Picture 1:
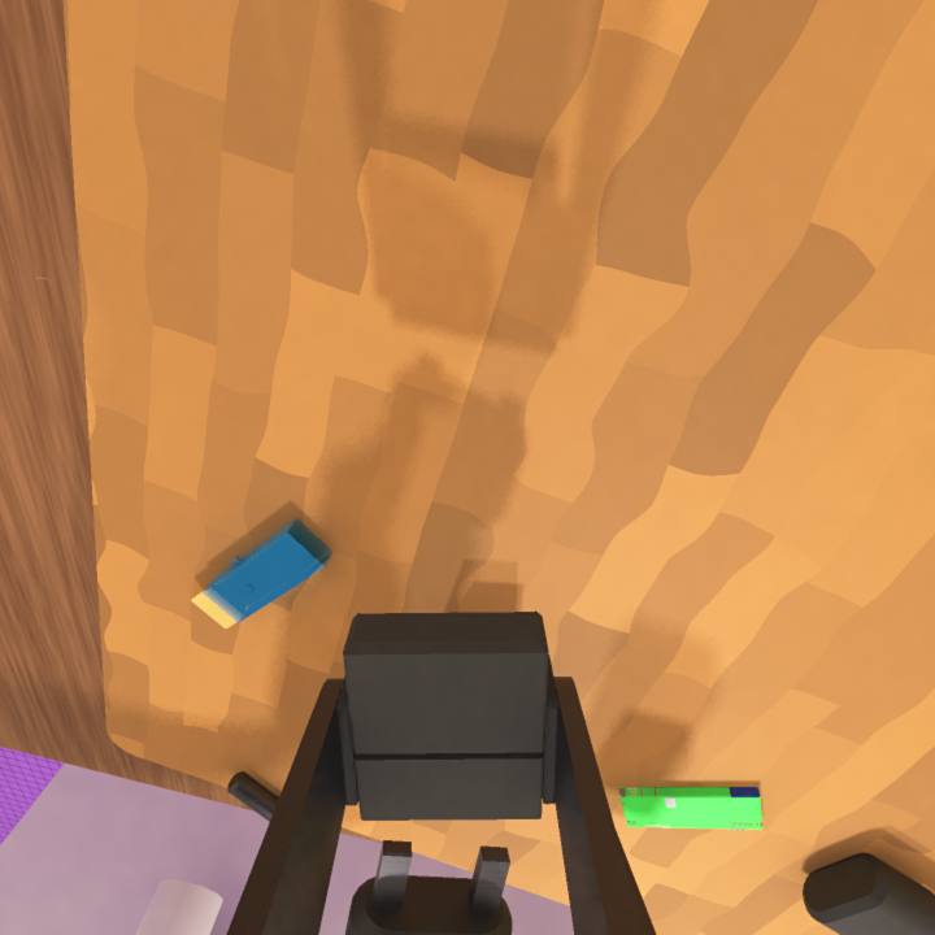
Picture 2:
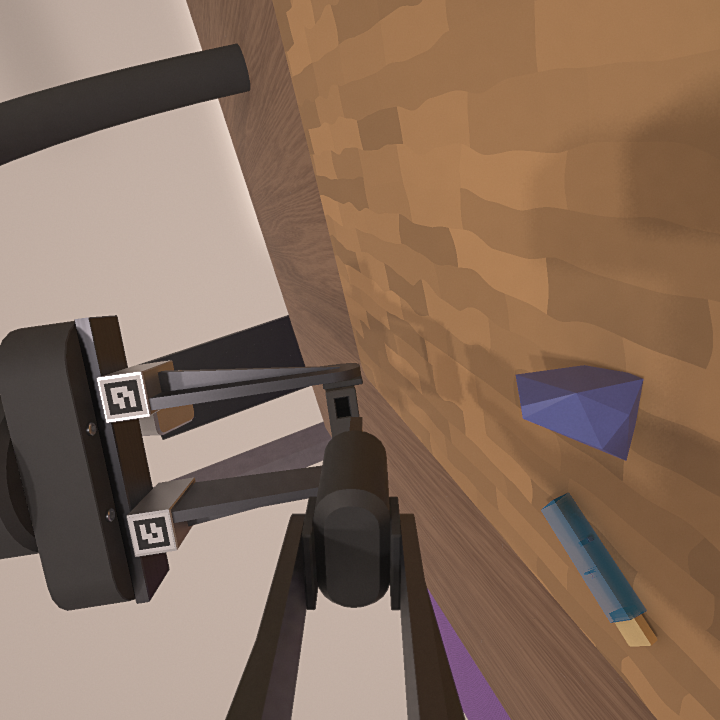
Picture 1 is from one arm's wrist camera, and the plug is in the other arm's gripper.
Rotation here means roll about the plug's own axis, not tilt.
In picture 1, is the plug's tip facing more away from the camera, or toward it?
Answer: Toward

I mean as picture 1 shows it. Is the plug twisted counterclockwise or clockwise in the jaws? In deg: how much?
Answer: 0°
